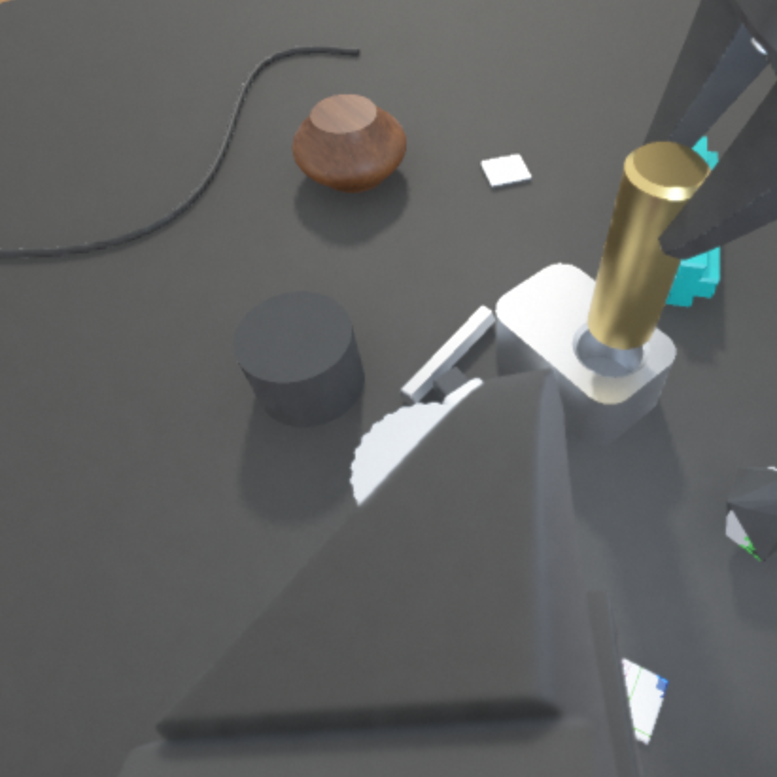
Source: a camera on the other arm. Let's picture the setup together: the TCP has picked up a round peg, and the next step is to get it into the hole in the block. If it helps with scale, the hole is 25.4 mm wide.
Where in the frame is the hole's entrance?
(610, 346)
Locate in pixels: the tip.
(619, 326)
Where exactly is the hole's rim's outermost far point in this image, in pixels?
(617, 322)
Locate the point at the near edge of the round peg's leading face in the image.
(614, 347)
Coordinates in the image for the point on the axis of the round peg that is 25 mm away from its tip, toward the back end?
(635, 277)
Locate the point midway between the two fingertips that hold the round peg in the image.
(656, 214)
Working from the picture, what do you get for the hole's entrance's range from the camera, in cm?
25.2 cm
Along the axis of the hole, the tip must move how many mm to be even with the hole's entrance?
11.2 mm
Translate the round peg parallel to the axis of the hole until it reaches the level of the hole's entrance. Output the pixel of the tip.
(614, 346)
